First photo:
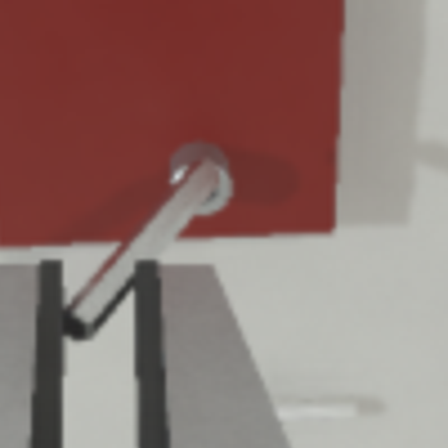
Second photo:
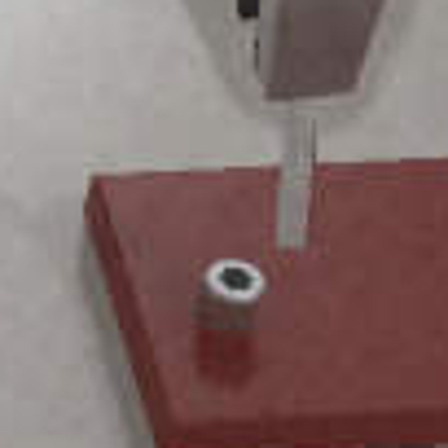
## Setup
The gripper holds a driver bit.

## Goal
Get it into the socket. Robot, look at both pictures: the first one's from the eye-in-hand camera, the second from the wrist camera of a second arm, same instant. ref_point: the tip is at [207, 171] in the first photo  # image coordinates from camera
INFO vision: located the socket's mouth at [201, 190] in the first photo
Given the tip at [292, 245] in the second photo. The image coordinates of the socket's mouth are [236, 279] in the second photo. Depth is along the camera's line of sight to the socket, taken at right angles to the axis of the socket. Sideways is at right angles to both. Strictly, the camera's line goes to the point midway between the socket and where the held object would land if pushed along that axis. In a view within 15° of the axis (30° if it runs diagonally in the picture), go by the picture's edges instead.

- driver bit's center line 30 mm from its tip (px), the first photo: [89, 310]
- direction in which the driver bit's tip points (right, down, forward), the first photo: [0.41, -0.64, 0.66]
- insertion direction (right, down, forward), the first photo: [-0.05, -0.67, 0.74]
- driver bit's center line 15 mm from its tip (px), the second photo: [301, 122]
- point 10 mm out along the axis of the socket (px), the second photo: [255, 218]
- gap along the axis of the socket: 5.5 mm
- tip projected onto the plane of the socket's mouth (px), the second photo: [281, 278]
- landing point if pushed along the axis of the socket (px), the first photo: [204, 150]
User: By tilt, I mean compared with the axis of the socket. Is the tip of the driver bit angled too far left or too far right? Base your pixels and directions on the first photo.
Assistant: Too far right
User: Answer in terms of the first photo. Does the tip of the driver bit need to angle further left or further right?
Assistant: Further left
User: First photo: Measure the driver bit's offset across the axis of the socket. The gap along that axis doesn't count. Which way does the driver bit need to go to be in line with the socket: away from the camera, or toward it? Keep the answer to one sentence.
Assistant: It needs to go away from the camera.
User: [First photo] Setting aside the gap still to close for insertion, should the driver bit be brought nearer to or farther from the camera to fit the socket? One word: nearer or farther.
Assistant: farther
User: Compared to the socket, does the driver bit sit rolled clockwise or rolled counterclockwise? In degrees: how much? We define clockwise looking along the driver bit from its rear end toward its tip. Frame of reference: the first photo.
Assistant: Unclear from this view: somewhere between 24° clockwise and 8° counterclockwise. A closer look or another angle would help.
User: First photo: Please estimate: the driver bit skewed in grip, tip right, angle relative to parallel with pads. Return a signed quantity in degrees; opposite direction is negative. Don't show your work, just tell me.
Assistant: 27
